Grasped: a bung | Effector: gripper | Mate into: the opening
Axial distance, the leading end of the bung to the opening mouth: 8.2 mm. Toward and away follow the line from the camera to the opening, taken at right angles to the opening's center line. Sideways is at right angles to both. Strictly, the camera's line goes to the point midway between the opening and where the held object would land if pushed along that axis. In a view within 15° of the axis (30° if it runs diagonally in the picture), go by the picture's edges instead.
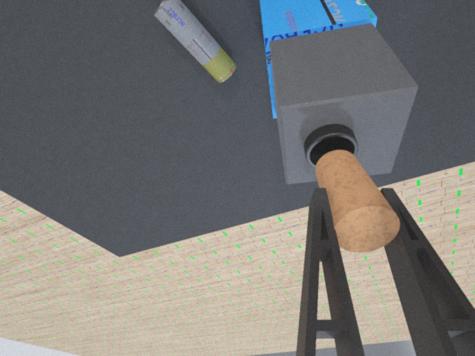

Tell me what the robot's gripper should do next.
Swing the bung's rear end 5° left and 14° away from the camera, pivoting on its leading end. Then guide it straight in.
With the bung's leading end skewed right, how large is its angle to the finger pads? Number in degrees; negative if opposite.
+1
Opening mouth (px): [331, 153]
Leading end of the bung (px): [336, 168]
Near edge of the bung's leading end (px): [330, 151]
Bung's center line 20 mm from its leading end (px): [351, 199]
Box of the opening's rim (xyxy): [309, 136, 354, 168]
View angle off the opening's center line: 47°
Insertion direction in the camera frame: [0.01, -0.75, 0.66]
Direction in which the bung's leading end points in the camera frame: [0.02, -0.56, 0.83]
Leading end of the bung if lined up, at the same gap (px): [336, 168]
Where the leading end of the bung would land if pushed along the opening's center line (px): [331, 153]
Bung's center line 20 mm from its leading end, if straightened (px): [348, 210]
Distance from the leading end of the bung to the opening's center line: 0 mm
